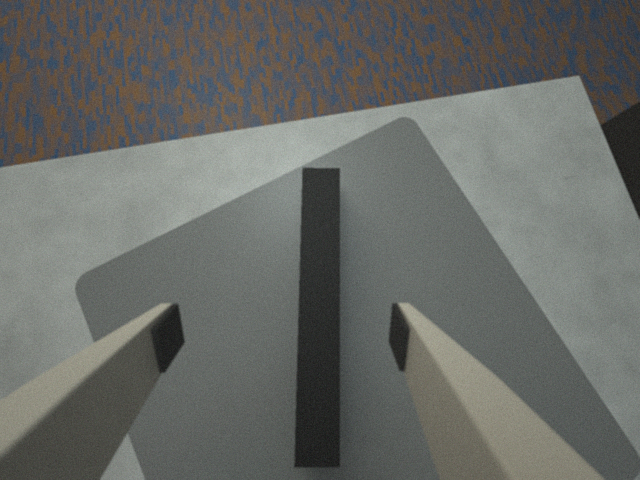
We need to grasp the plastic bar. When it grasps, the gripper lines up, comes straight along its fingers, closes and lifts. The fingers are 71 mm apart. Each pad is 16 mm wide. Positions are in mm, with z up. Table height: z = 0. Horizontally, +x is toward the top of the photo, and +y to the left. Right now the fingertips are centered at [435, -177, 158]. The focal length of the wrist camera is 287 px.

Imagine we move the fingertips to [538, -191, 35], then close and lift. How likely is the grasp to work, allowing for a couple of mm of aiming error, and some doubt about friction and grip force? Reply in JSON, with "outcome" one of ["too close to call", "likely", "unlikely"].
{"outcome": "too close to call"}
